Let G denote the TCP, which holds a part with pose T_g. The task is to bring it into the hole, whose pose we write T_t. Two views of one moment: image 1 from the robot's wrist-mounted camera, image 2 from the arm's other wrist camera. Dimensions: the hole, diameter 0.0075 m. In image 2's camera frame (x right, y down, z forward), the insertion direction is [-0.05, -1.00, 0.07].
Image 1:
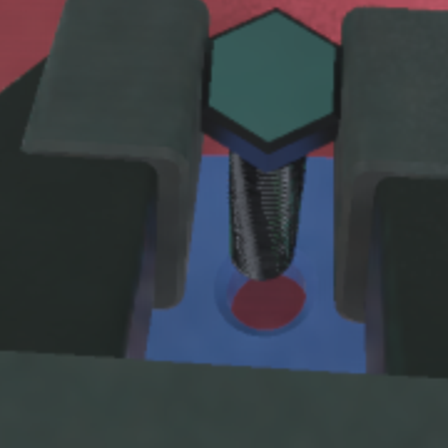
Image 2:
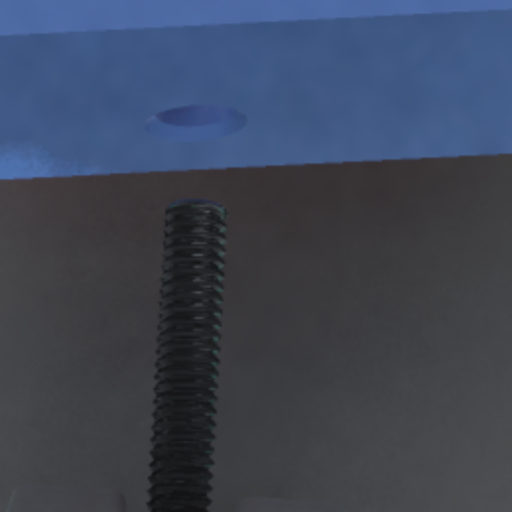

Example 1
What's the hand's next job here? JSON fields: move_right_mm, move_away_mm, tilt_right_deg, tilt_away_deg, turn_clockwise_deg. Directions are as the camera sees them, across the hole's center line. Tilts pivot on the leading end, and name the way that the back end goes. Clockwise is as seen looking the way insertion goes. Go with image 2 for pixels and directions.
{"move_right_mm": 0.4, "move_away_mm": -0.1, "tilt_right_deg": 6, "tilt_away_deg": 7, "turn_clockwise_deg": 0}
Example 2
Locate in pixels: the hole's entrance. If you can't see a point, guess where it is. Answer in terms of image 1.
[265, 287]
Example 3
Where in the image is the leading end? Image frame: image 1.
[262, 249]
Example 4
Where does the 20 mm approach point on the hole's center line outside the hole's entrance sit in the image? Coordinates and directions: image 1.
[245, 191]
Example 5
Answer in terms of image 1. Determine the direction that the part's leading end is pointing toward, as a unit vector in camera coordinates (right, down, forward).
[-0.01, 0.43, 0.90]
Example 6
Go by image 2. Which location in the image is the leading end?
[196, 210]
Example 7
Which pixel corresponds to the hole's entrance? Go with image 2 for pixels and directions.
[195, 123]
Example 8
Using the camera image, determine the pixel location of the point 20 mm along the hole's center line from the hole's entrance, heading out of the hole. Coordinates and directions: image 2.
[207, 334]
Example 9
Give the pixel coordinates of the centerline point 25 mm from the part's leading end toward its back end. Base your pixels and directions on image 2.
[180, 471]
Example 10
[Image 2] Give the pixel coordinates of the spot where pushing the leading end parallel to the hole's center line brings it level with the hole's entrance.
[191, 124]
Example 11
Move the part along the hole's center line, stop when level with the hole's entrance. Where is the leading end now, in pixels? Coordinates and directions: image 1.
[269, 286]
